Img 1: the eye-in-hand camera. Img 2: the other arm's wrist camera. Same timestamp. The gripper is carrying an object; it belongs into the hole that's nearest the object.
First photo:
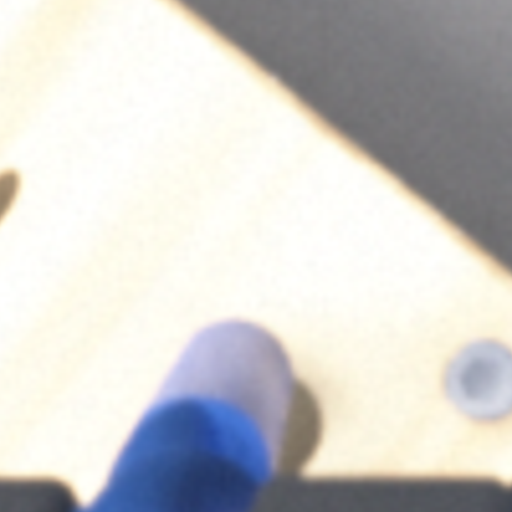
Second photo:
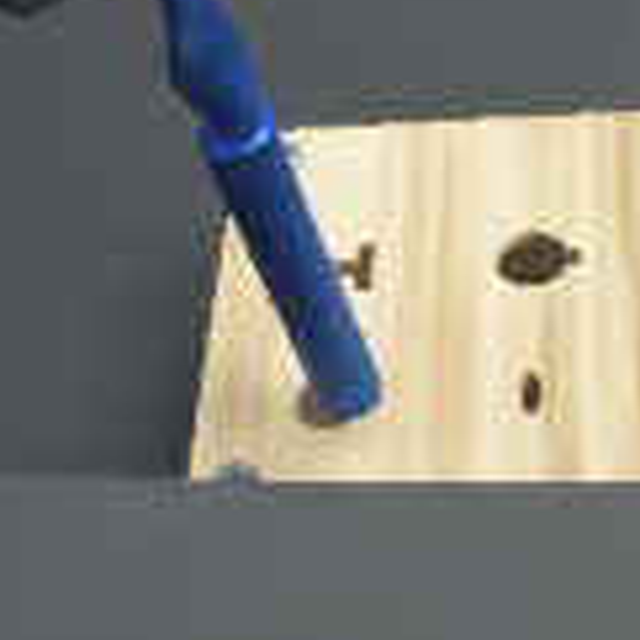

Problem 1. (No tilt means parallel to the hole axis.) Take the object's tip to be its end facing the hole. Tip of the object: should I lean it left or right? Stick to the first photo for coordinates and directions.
Right.
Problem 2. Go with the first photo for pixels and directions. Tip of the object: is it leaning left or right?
Left.
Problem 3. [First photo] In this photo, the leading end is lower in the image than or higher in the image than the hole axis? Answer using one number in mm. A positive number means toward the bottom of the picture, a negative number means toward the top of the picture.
-3.6
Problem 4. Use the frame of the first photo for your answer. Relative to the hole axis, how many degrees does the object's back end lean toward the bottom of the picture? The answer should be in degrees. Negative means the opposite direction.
4
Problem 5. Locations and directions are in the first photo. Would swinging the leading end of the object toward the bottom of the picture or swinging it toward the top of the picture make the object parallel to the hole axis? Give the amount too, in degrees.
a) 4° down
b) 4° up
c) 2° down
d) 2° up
a
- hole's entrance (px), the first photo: x=263, y=426
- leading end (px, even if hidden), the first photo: x=235, y=372
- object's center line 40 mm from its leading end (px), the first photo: x=195, y=470
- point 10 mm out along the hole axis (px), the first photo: x=241, y=437
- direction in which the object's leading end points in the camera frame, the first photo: [-0.15, -0.19, 0.97]
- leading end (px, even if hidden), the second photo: x=353, y=397
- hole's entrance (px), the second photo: x=328, y=401
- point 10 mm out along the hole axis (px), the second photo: x=313, y=342
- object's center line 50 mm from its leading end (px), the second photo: x=200, y=49
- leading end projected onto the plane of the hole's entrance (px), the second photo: x=357, y=414
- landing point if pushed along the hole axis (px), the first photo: x=241, y=370
